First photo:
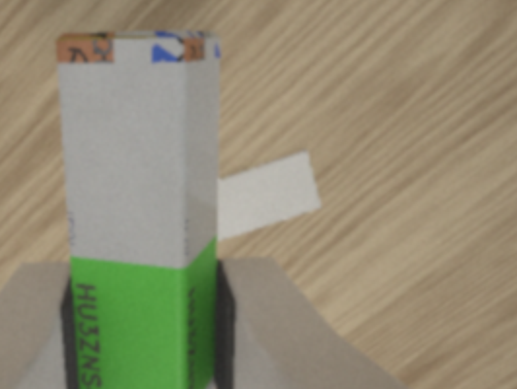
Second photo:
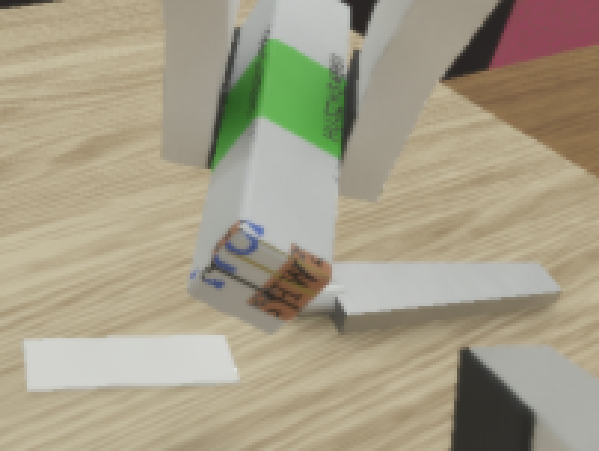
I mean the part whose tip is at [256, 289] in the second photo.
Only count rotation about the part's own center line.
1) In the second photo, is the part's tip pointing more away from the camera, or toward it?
toward
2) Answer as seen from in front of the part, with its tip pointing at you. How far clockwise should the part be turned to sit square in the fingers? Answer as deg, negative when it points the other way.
-22
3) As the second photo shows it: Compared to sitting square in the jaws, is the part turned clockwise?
yes
